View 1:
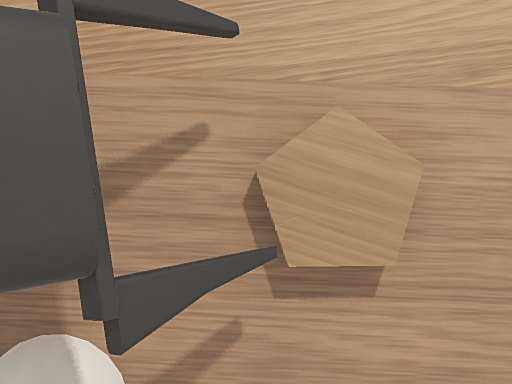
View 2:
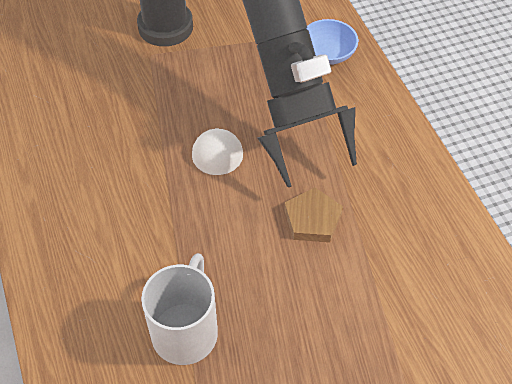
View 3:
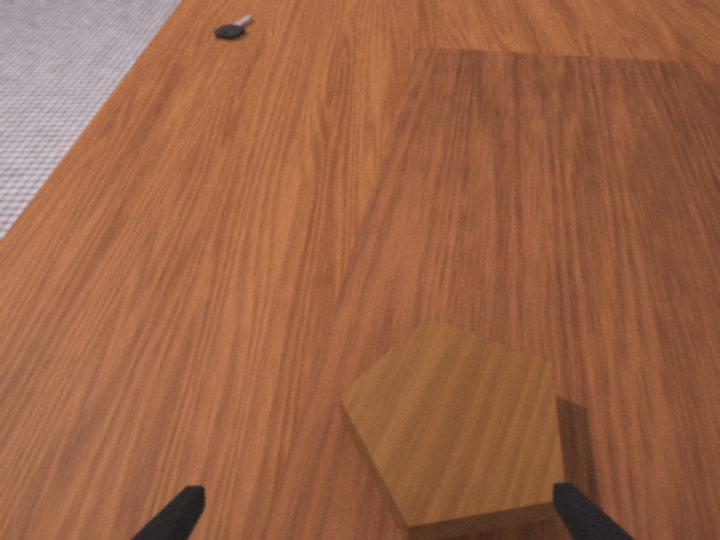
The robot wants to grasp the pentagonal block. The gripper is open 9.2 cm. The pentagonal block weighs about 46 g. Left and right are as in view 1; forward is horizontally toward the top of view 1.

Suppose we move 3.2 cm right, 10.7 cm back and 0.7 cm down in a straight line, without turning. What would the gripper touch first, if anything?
Nothing
